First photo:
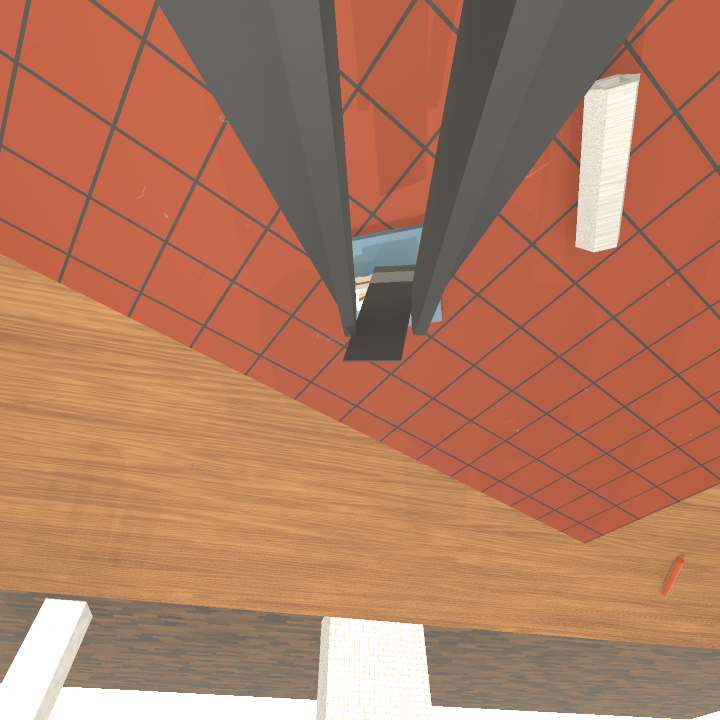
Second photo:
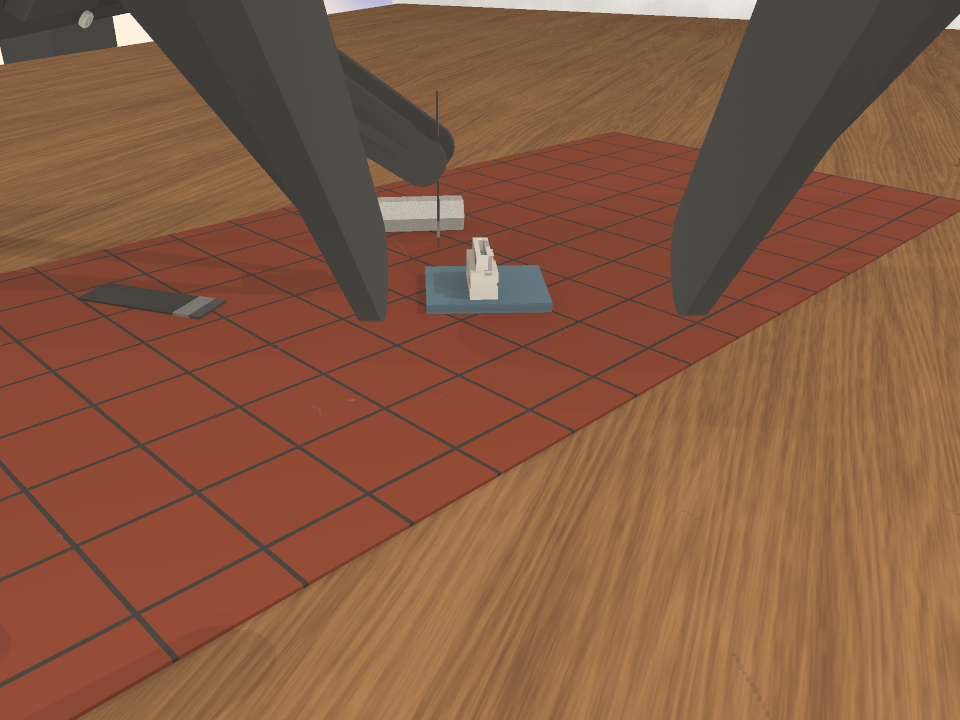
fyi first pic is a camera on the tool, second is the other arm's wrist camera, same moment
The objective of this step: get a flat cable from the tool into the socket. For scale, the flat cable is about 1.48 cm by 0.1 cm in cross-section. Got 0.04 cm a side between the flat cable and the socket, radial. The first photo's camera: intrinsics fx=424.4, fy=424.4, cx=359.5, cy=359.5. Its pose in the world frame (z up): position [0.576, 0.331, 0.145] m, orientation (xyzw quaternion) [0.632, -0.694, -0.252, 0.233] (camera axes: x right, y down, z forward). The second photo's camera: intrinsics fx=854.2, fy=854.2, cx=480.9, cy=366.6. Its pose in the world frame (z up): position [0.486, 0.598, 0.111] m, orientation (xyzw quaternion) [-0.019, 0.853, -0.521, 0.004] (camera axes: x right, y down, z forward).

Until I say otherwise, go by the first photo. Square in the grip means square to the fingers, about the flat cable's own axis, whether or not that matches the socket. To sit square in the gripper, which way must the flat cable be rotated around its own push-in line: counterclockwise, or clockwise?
It must be rotated clockwise, by 8 degrees.
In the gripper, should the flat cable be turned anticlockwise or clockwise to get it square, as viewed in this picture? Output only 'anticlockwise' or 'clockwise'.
clockwise
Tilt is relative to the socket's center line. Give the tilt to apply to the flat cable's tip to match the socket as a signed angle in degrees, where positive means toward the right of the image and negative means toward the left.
-12°
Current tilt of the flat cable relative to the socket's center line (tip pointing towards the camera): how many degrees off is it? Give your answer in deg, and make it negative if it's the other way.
0
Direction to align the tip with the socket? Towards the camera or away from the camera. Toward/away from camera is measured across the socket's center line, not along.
Away
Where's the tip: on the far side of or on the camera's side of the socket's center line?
Camera's side
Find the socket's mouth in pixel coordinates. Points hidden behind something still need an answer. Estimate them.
(386, 303)
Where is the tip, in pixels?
(397, 266)
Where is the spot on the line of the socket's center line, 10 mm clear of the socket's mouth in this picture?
(388, 319)
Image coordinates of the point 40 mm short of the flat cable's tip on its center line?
(376, 343)
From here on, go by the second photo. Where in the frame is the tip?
(438, 236)
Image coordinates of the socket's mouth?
(482, 246)
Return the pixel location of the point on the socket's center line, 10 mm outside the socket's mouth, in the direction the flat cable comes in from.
(482, 217)
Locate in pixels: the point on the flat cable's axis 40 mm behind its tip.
(437, 122)
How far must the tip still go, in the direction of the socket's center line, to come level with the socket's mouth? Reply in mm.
1.7 mm
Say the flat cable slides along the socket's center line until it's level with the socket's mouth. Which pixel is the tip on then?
(438, 241)
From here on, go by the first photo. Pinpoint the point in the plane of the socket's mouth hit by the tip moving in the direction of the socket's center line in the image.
(396, 264)
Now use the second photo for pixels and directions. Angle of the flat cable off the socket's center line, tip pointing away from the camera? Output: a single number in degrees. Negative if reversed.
12
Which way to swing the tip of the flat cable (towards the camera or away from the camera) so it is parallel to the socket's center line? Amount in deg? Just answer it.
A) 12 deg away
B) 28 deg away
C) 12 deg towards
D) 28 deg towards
C
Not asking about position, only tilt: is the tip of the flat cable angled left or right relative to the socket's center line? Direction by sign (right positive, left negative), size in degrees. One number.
0
